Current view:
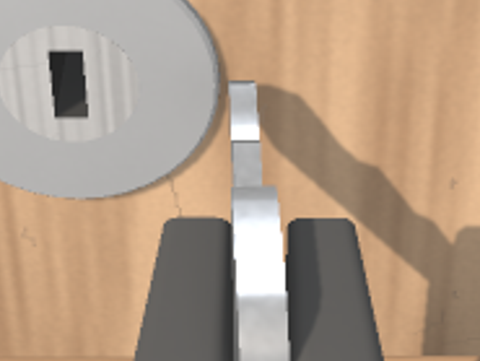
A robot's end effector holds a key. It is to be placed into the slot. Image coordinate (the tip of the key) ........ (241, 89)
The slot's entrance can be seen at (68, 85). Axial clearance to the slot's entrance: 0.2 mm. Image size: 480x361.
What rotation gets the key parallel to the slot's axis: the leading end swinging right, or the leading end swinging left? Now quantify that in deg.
3 degrees right
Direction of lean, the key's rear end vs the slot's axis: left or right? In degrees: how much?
3 degrees right
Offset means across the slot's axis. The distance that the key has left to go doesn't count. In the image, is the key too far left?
No
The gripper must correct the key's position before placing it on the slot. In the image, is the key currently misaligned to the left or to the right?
To the right
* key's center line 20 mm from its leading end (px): (251, 238)
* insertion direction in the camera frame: [-0.01, -0.64, 0.77]
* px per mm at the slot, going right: 11.5
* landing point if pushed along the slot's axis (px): (241, 88)
